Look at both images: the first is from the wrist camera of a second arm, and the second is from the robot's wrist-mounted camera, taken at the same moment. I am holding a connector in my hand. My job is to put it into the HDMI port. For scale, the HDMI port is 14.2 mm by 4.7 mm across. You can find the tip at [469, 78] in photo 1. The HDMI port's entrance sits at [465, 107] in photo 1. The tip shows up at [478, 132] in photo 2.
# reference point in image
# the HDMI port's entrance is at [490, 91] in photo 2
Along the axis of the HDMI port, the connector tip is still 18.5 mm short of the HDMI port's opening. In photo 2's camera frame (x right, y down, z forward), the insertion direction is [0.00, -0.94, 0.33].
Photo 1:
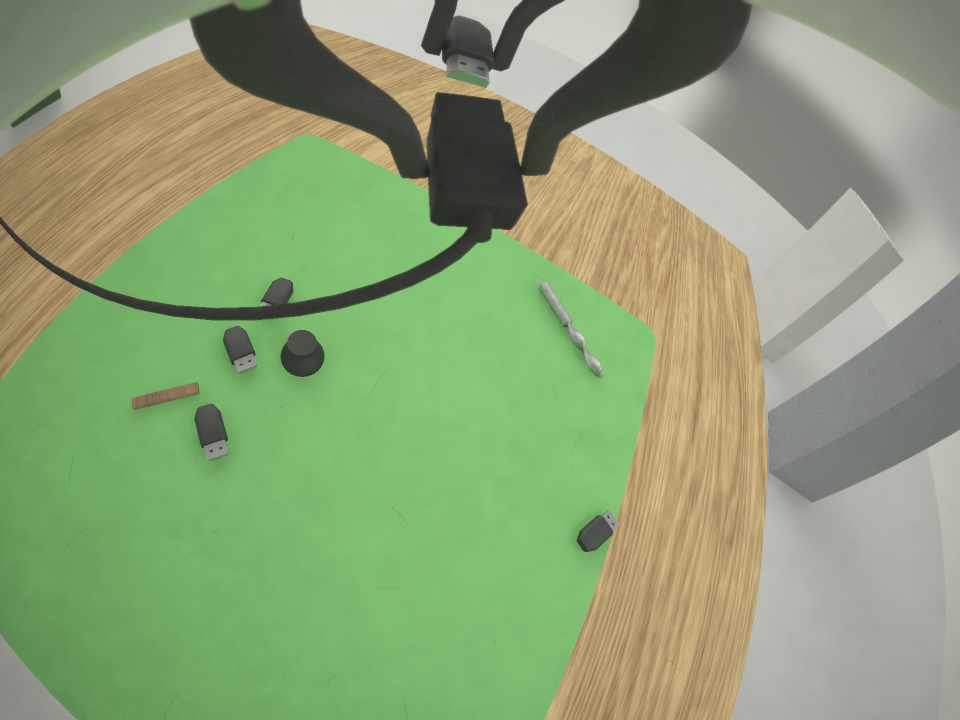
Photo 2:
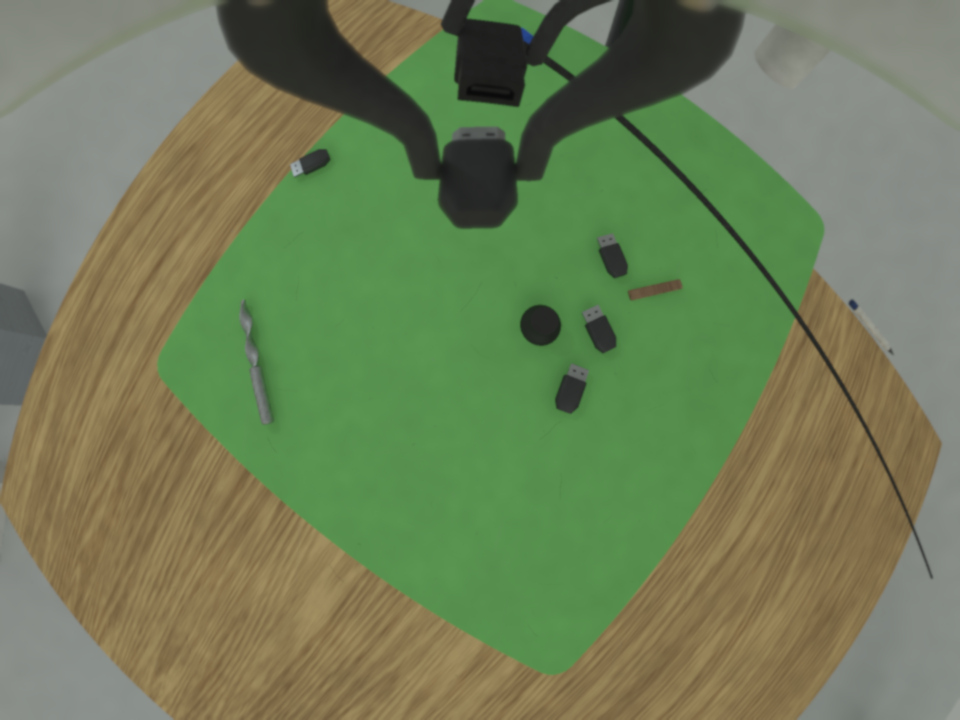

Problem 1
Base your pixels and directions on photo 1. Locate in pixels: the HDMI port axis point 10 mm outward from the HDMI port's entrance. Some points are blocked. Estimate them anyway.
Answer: [462, 87]
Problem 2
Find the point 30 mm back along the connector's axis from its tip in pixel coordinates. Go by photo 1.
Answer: [466, 28]
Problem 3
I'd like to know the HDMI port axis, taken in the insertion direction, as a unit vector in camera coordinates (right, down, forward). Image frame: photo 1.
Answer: [0.10, 0.96, -0.27]
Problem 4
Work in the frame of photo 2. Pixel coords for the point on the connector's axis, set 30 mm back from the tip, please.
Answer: [477, 207]
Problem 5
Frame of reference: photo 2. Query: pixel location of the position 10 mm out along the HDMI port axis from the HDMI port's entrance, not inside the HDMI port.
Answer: [491, 110]
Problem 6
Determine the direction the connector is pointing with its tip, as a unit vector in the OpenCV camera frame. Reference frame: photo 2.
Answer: [0.01, -0.90, 0.43]
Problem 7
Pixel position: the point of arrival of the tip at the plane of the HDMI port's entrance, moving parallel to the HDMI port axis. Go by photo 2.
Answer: [478, 95]
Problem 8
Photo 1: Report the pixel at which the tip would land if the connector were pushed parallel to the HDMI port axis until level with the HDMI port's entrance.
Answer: [474, 113]
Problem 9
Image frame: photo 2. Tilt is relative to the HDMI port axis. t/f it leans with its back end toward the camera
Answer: true
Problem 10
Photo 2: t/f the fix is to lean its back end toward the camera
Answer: false
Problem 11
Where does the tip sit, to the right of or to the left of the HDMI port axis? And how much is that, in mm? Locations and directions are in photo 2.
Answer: left, 3.5 mm
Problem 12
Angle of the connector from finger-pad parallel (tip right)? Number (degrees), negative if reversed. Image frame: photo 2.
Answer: 0.0
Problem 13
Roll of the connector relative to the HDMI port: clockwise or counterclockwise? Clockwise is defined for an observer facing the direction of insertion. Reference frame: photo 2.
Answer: counterclockwise
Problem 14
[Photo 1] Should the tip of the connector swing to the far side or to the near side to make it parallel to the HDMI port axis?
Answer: near side
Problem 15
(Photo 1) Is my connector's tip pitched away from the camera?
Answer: Yes.
